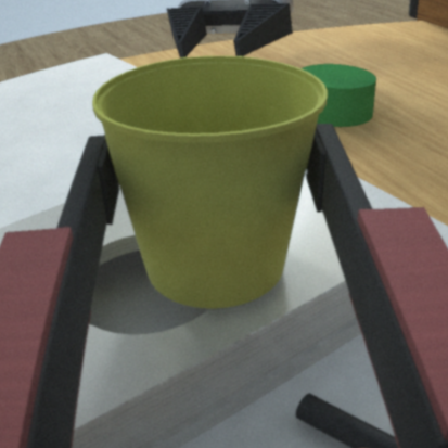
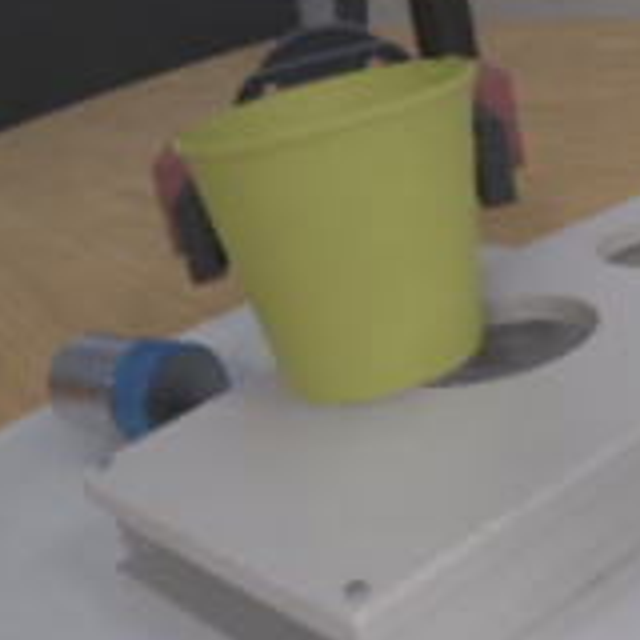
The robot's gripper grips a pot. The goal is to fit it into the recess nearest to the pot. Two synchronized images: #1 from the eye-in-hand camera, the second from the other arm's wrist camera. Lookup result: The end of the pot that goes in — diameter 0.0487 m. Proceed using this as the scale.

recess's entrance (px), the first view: [146, 278]
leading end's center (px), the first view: [215, 263]
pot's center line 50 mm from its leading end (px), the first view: [210, 132]
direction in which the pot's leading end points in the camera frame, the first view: [-0.06, 0.81, 0.59]
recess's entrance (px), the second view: [484, 337]
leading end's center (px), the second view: [384, 357]
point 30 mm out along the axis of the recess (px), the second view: [461, 222]
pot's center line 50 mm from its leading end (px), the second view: [336, 159]
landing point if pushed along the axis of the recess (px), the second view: [387, 366]
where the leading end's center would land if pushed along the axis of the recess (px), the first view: [216, 268]
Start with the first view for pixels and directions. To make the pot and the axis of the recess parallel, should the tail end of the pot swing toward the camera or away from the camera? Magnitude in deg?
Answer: 0°
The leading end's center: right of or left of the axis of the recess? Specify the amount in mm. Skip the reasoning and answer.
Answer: right, 25.1 mm
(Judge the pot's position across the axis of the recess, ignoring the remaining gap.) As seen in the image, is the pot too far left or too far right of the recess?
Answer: Too far right
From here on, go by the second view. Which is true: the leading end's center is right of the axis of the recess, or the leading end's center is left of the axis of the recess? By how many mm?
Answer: left, 24.8 mm
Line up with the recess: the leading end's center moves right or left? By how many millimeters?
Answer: right, 24.8 mm
